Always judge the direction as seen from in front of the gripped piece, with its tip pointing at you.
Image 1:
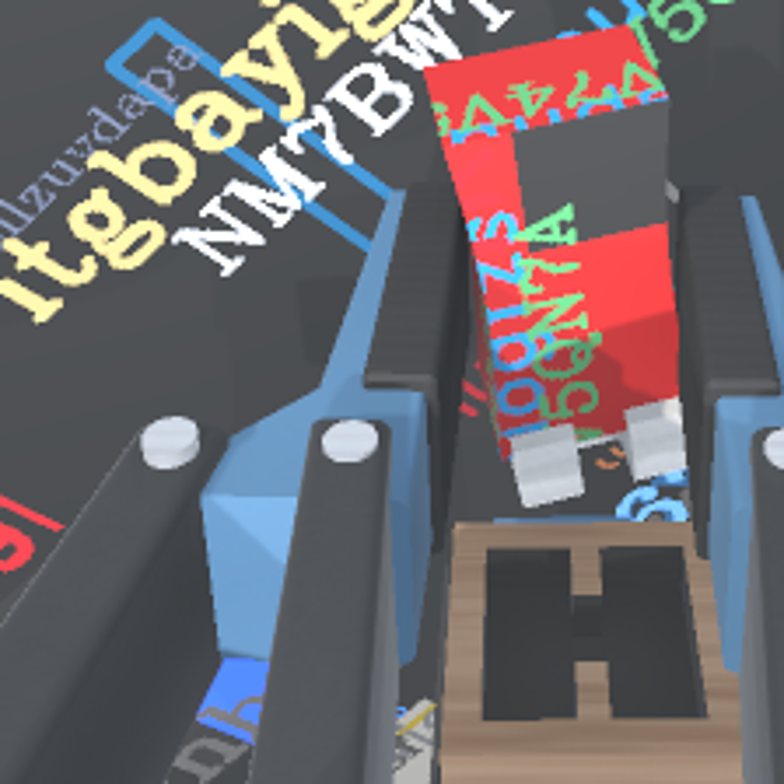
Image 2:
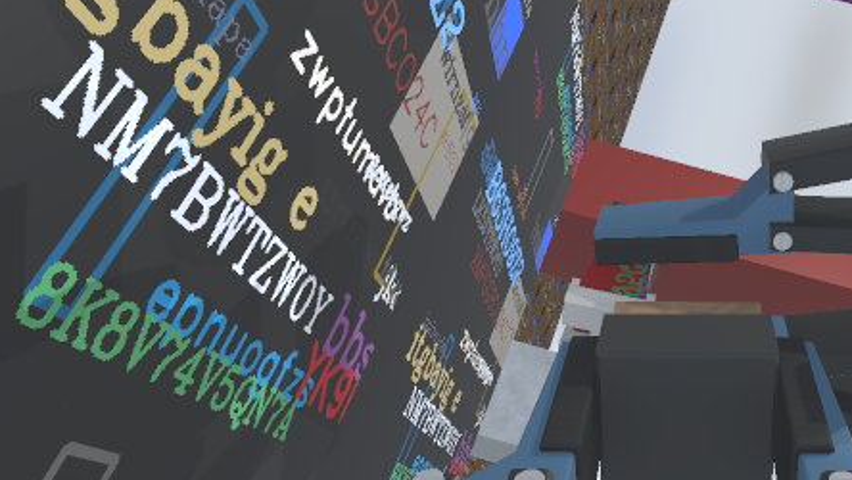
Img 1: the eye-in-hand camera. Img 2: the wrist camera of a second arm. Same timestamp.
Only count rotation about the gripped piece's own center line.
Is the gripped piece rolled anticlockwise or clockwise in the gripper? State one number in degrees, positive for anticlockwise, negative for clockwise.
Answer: -13.1

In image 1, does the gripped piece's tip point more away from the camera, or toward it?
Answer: Away

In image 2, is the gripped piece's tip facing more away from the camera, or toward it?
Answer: Toward
